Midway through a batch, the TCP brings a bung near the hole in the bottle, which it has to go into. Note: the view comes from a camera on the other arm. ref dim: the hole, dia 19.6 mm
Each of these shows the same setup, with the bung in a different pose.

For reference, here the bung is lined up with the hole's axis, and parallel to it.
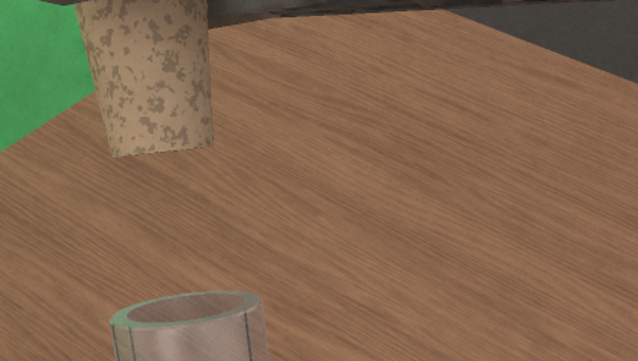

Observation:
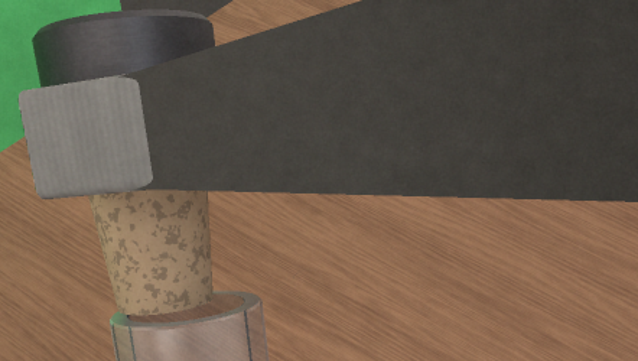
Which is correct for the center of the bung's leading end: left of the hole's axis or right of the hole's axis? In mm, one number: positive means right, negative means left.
-3

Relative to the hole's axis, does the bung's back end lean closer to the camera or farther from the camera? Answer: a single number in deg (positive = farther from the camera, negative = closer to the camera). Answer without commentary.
0

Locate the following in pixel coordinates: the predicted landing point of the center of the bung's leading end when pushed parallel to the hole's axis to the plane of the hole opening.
(166, 307)

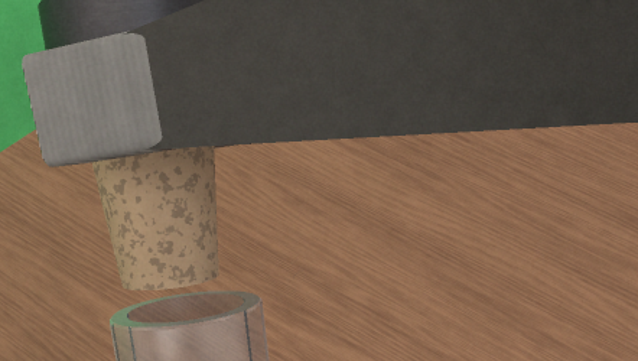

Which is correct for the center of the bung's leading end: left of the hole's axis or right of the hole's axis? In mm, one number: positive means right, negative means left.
-2

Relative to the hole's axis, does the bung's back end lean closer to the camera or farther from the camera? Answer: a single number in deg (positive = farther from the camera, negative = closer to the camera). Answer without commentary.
0

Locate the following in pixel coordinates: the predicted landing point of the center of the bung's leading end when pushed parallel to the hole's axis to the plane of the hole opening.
(175, 307)

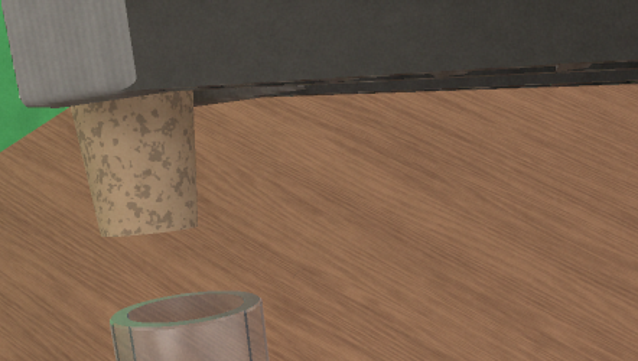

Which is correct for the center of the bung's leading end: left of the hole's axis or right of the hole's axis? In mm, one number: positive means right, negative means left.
-4

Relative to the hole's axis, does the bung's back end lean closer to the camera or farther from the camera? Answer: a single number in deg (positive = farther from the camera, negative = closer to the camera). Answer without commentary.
+3

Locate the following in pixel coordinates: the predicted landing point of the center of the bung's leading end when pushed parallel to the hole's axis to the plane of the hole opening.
(161, 306)

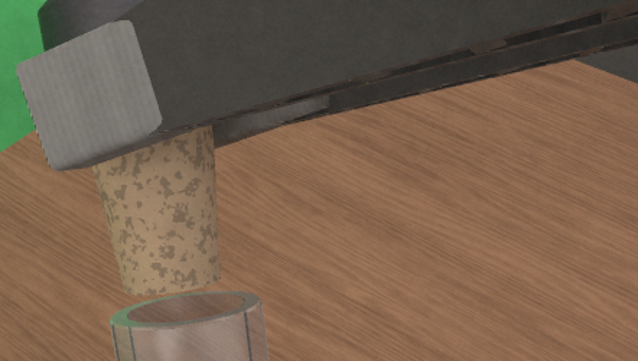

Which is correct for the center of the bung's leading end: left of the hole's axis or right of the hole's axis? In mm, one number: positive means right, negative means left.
-2

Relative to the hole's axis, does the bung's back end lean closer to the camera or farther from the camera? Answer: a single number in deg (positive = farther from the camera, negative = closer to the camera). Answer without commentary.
0

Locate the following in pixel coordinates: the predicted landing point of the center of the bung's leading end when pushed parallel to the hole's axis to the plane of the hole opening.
(176, 307)

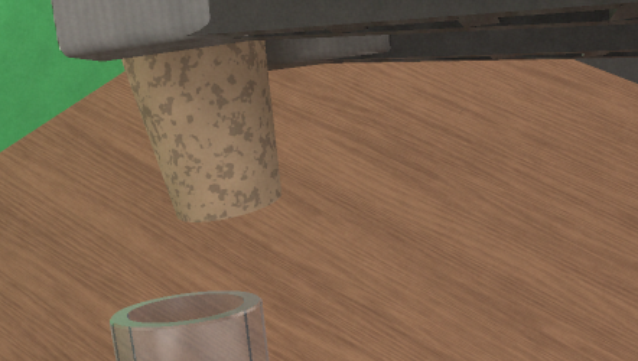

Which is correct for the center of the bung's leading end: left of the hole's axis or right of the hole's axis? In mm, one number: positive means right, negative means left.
+9

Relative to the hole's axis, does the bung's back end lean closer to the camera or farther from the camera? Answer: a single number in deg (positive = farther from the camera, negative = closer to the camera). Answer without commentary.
-9

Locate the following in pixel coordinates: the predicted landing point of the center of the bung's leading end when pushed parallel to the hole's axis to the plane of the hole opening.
(242, 312)

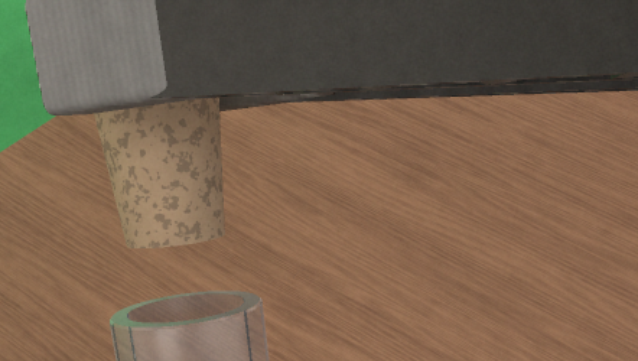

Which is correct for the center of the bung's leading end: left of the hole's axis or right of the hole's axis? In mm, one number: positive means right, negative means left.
0

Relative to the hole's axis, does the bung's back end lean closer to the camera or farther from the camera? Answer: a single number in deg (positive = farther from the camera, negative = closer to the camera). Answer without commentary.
0

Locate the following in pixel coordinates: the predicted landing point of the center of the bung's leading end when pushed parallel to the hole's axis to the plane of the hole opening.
(186, 307)
